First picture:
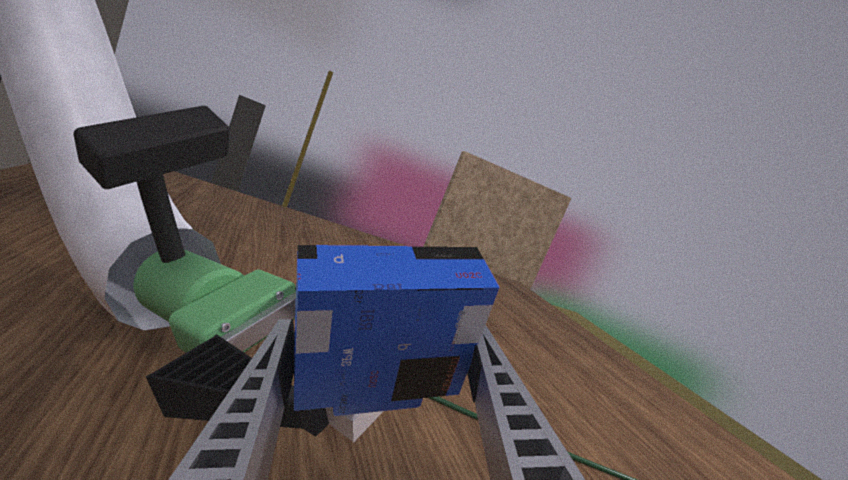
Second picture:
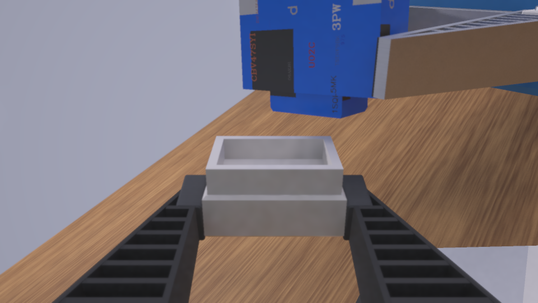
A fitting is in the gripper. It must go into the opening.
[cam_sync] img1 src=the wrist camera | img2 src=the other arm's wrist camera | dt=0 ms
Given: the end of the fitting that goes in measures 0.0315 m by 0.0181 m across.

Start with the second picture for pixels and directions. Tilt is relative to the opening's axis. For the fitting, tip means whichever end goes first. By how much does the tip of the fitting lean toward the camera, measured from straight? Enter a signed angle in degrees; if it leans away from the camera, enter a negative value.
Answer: 8°
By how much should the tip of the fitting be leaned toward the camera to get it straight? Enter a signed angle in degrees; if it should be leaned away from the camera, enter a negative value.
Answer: -8°
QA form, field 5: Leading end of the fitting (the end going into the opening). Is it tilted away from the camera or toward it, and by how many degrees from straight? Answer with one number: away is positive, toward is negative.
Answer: -8°
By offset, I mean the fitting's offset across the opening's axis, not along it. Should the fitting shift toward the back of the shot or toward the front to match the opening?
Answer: Toward the front
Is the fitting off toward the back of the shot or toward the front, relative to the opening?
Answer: Toward the back
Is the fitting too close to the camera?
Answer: No.
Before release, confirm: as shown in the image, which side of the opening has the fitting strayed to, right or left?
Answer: Right
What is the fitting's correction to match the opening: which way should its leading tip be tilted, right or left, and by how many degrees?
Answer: Left, 2 degrees
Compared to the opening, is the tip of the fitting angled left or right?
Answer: Right.
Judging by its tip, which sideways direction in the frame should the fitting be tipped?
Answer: Left
